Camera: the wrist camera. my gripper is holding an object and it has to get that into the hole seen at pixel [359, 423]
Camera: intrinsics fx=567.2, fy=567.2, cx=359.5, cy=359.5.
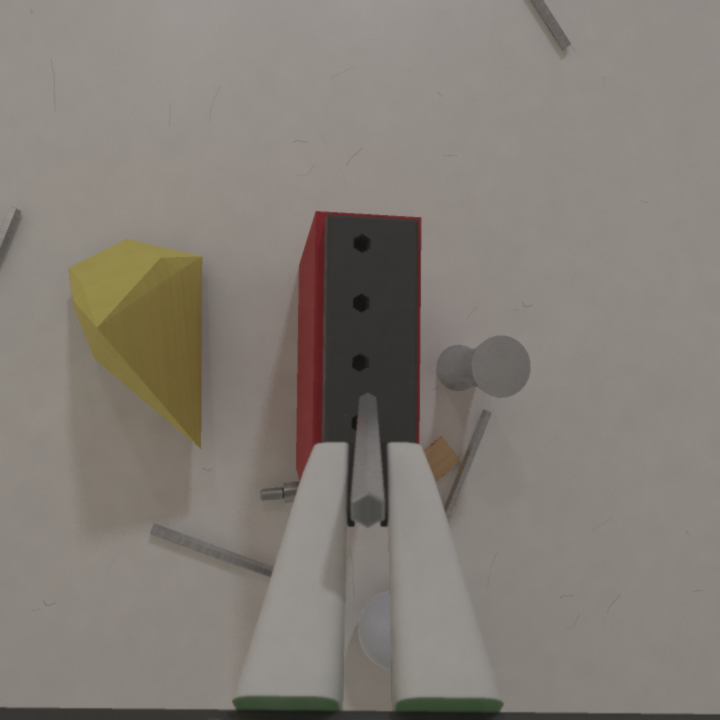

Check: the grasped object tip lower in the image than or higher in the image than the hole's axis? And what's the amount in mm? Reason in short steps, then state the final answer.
Tip at [367, 401], hole at [359, 423]
Gap along the axis ≈ 19.3 mm
Pushed straight in, it lands at [356, 398]
Its miss has a component of 24.4 px up in the image
Scale that way ≈ 3.23 px/mm
Offset = 24.4 / 3.23 = 7.6 mm
=> Higher, 7.6 mm

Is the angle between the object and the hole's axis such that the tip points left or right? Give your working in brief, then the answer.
Tip at [367, 401]
50 mm back along its center line: [367, 451]
If it were straight, that would be at [414, 414]
The difference has a component of 45.5 px left
At about 5.15 px/mm, that's 45.5 / 5.15 = 8.8 mm
Its back end leans asin(8.8 / 50) = 10° that way, so its tip points right
=> Right

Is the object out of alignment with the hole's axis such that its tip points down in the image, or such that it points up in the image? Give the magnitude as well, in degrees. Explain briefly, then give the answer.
Tip at [367, 401]
50 mm back along its center line: [367, 451]
If it were straight, that would be at [414, 414]
The difference has a component of 36.6 px down in the image
At about 5.28 px/mm, that's 36.6 / 5.28 = 6.9 mm
Its back end leans asin(6.9 / 50) = 8° that way, so its tip points up in the image
=> Up, 8 degrees

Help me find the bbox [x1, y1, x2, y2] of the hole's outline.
[351, 413, 368, 432]

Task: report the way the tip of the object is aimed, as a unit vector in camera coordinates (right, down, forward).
[0.01, -0.11, 0.99]

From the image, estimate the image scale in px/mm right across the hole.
3.2
